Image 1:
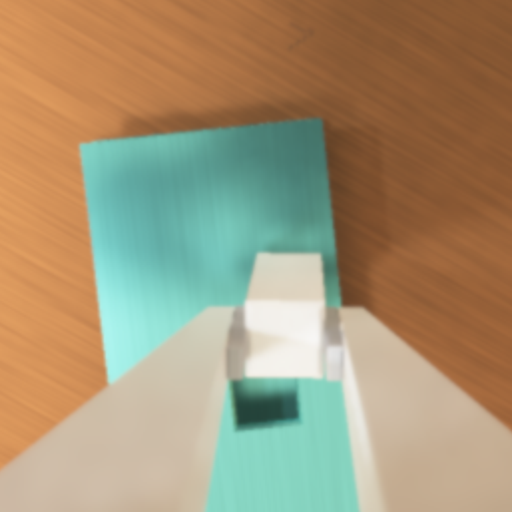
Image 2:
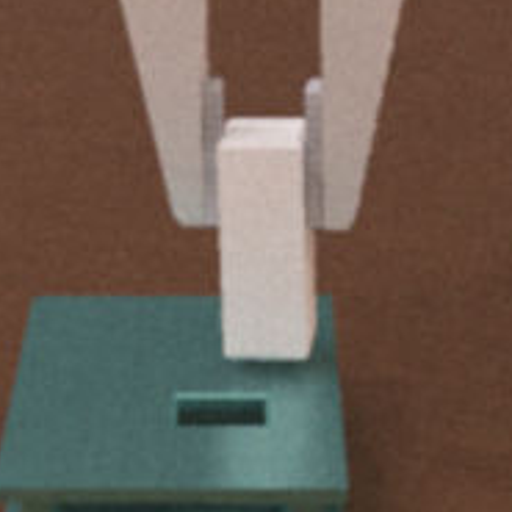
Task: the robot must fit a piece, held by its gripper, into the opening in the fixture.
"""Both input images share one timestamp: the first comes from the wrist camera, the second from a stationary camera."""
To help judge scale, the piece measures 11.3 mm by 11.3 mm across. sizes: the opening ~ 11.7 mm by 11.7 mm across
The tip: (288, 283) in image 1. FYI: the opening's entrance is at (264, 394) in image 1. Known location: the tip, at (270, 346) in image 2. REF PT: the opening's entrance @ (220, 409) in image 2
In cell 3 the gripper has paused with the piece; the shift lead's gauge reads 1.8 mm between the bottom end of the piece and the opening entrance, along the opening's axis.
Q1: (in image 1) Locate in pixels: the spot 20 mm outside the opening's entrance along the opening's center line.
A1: (260, 437)

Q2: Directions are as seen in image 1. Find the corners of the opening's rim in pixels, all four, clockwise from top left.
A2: (229, 367), (292, 360), (299, 422), (236, 428)

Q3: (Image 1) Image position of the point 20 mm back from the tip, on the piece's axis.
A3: (286, 316)

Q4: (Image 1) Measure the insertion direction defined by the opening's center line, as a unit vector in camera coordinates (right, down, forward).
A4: [-0.01, -0.07, 1.00]

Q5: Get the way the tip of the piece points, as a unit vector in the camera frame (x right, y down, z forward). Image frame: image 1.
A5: [0.00, -0.12, 0.99]

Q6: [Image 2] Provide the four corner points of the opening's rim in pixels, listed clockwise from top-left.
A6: (177, 394), (265, 394), (265, 424), (175, 424)

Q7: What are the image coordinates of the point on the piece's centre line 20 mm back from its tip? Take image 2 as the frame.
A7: (266, 211)

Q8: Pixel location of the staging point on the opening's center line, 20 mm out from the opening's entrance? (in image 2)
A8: (218, 266)

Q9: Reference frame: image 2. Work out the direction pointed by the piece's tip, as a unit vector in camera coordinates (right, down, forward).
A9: [0.09, 0.94, 0.32]

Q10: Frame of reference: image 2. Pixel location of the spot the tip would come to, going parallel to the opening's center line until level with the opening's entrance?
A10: (270, 358)

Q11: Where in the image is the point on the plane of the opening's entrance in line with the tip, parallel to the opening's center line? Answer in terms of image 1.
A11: (288, 281)

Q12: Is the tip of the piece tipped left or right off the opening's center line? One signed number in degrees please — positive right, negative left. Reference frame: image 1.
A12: 0

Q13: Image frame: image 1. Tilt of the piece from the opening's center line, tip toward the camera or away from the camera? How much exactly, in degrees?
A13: Toward, 3°

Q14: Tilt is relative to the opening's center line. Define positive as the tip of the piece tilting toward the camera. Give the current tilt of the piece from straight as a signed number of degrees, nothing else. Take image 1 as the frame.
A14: 3

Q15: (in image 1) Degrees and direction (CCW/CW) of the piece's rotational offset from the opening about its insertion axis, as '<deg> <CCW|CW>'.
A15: 7 CW

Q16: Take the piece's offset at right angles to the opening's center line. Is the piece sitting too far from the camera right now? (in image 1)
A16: No

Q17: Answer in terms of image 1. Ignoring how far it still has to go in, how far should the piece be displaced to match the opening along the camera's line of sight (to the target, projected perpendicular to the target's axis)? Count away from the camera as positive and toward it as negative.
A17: +21.6 mm

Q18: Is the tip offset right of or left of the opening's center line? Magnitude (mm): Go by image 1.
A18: Right, 2.8 mm

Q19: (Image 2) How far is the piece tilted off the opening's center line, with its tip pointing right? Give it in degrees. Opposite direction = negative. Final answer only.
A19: 1
